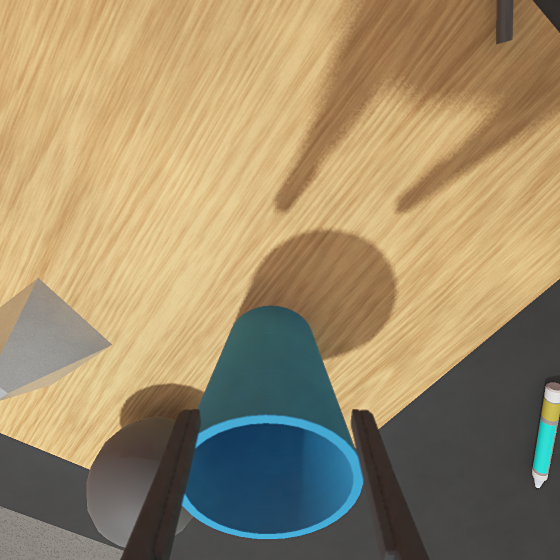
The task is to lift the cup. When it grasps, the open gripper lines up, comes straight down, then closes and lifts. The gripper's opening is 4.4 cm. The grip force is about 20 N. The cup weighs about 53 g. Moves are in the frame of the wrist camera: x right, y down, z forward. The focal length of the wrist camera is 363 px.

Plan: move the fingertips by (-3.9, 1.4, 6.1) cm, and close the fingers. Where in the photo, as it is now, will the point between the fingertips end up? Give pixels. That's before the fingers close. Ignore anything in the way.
(193, 396)

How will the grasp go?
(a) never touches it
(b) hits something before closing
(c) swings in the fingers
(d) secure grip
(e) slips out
d
